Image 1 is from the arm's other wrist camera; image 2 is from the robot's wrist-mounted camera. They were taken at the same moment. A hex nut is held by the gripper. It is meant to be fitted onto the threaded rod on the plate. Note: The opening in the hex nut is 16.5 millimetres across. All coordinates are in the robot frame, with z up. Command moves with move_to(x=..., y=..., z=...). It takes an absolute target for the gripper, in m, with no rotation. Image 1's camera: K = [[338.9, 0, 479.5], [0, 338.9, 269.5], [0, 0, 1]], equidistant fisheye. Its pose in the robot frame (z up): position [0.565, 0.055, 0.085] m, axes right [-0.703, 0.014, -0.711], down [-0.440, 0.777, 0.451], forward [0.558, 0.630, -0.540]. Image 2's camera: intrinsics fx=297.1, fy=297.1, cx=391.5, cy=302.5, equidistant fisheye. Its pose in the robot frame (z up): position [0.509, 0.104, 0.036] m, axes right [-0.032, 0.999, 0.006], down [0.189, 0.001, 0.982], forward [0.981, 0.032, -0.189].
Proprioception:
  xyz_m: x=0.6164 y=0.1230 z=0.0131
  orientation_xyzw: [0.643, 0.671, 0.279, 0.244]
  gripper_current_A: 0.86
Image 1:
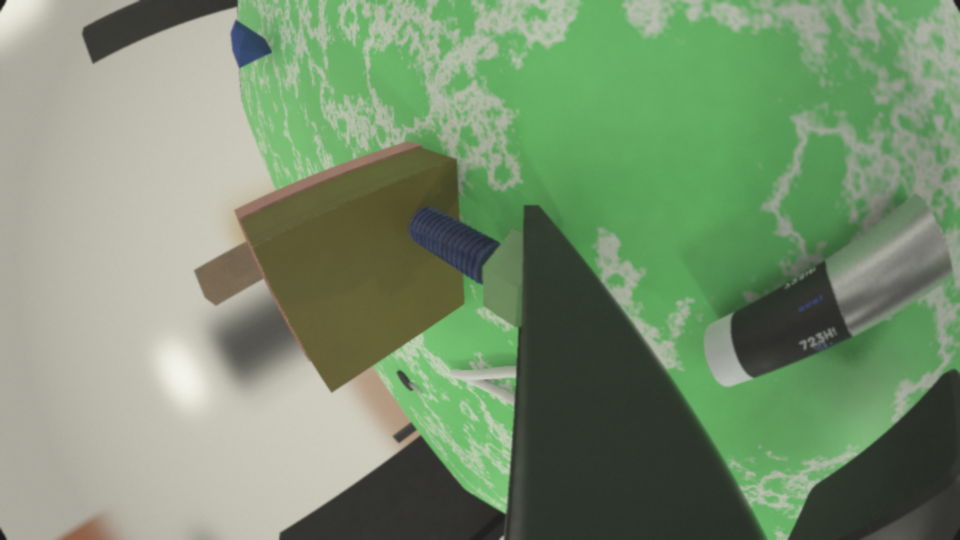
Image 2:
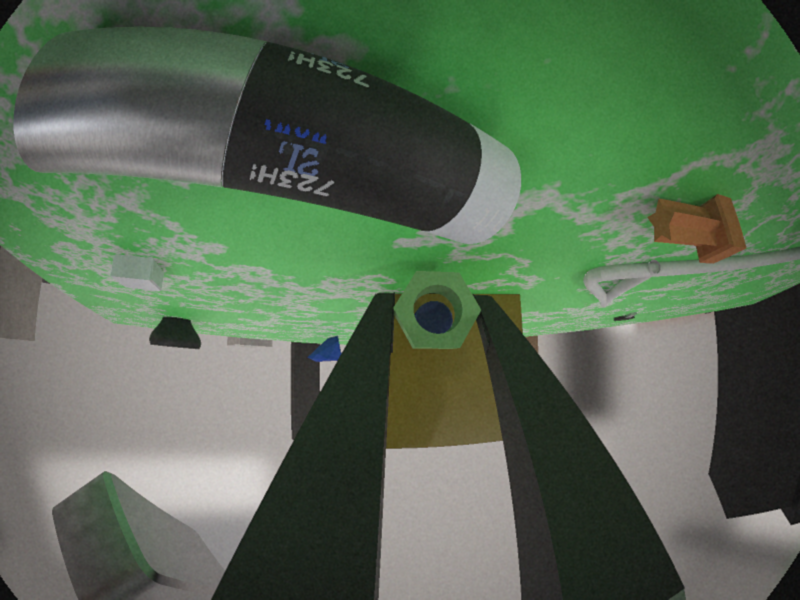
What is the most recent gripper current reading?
0.86 A
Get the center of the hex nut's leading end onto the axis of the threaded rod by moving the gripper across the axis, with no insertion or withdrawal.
move_to(x=0.6164, y=0.1248, z=0.0141)
